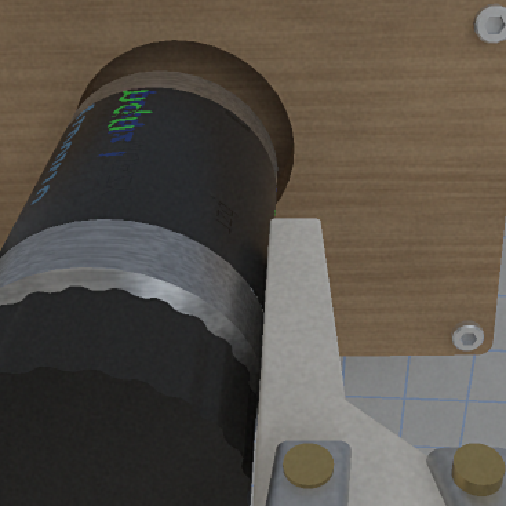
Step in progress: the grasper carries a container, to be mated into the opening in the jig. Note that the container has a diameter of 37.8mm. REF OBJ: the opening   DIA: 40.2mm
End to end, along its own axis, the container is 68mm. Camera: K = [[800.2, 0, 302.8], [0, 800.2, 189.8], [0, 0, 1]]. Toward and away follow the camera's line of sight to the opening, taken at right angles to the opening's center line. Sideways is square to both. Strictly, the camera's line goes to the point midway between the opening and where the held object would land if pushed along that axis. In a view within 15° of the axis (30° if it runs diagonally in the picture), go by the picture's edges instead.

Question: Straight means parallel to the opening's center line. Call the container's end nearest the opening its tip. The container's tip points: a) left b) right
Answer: a
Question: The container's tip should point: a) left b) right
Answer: b
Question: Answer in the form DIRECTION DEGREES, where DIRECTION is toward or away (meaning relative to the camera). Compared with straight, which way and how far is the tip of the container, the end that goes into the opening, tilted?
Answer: toward 5
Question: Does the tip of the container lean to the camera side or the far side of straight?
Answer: It leans to the camera side, by 5°.
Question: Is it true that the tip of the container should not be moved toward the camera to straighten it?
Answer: Yes
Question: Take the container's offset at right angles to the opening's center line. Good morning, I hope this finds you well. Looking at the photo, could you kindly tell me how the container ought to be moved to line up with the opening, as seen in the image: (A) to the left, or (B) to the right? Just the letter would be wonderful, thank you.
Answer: B
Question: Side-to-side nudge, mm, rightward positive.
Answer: 1 mm
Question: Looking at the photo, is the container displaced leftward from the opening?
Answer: Yes
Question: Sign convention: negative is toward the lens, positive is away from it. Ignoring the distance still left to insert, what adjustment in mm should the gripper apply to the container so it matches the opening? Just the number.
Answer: -2
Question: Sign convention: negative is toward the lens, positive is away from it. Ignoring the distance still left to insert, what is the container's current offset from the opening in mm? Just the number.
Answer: 2
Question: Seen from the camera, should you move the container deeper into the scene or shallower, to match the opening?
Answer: Shallower
